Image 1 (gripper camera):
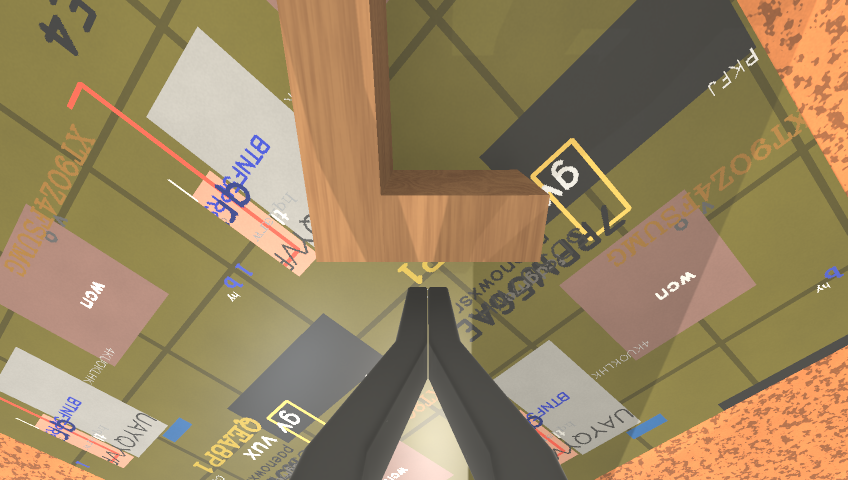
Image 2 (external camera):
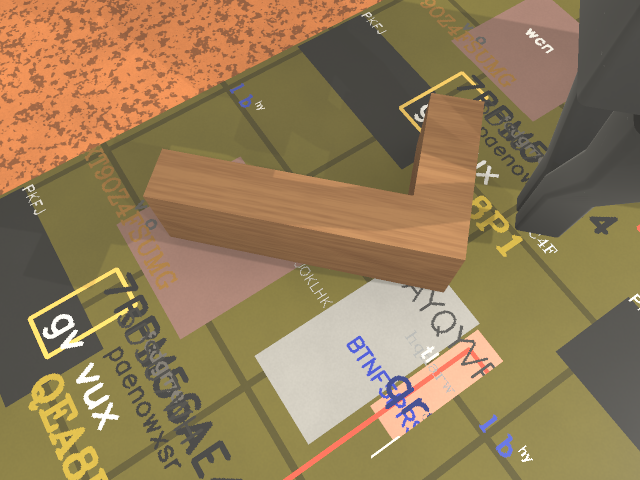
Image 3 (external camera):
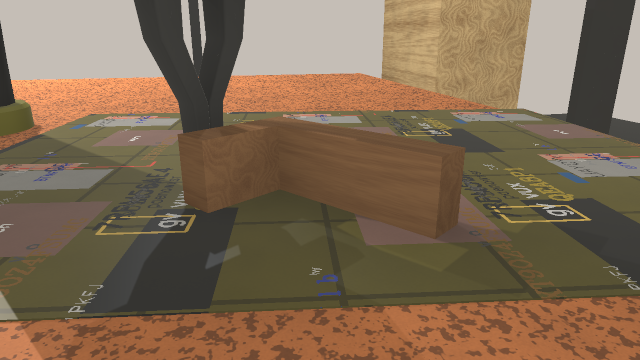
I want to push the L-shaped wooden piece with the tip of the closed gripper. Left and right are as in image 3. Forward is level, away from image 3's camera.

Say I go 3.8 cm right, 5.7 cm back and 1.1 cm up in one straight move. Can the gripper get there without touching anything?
No
